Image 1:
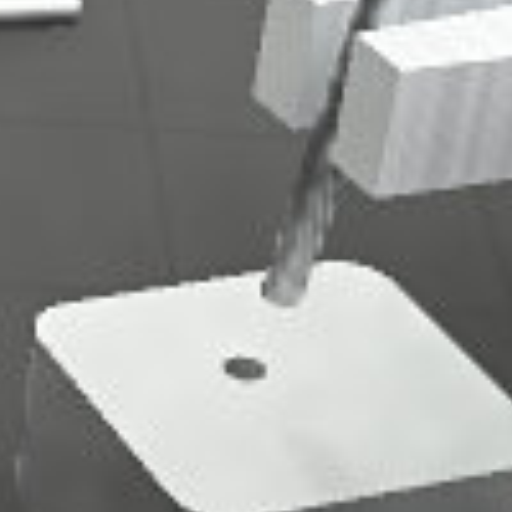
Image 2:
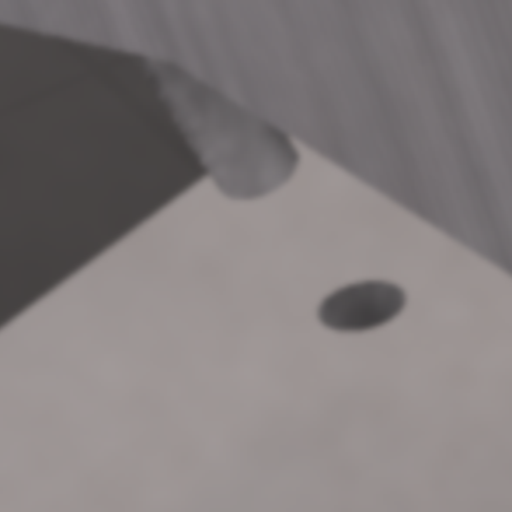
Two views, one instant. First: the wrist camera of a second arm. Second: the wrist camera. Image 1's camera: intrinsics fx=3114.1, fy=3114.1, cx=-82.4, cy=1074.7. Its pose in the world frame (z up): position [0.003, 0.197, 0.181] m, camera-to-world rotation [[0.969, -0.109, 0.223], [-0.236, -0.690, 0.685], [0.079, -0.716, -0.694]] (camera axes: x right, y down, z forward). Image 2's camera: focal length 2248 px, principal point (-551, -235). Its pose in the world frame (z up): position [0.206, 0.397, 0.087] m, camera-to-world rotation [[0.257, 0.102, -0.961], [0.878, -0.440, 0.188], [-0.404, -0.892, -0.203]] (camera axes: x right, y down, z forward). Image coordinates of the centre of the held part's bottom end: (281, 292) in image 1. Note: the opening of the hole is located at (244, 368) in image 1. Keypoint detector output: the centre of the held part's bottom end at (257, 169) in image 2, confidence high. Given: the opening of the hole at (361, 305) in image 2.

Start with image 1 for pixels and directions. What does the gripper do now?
Swing the held part's rear end 7° left and 10° to the far side, pivoting on its lower end. Shift the held part 0.002 m left and 0.003 m to the far side. Then guide it straight in.
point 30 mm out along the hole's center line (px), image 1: (293, 84)
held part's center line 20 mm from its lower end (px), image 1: (340, 123)
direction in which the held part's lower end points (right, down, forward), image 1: [-0.17, 0.57, 0.81]
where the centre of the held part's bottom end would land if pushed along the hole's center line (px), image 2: (324, 343)
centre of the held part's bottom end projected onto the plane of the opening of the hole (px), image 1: (264, 385)
